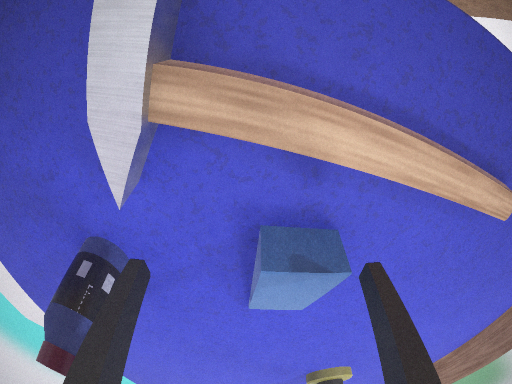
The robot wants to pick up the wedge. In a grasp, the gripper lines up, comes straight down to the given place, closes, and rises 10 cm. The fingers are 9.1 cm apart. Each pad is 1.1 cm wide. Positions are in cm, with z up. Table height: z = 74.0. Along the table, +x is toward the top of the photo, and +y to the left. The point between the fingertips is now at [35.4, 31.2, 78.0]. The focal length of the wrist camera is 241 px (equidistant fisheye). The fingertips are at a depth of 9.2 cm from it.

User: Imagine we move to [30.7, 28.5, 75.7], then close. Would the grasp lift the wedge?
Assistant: Yes.

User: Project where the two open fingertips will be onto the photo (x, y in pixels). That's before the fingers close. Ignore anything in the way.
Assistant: [224, 285] and [366, 281]

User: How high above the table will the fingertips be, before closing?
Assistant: 1.7 cm
